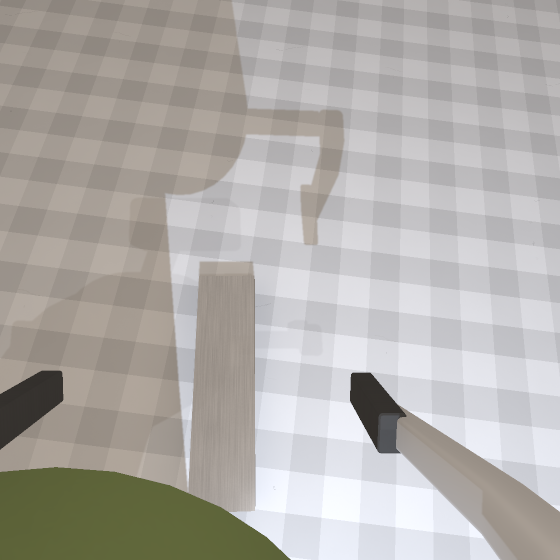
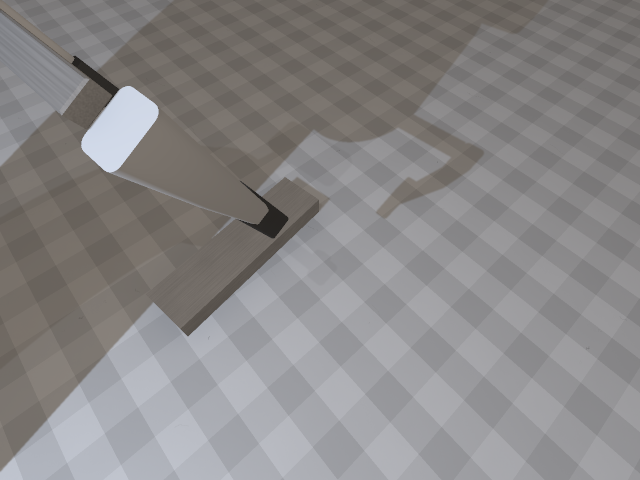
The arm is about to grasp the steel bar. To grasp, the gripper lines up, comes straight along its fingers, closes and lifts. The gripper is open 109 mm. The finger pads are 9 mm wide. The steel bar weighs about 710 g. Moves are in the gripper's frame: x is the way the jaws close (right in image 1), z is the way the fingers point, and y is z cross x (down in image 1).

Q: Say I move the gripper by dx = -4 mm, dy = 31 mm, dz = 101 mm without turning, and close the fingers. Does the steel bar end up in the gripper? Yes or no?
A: Yes

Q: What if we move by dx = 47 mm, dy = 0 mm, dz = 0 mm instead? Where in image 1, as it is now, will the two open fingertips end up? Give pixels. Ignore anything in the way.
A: (190, 385) and (468, 387)

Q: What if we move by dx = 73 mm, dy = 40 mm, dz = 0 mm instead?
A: (255, 485) and (524, 483)
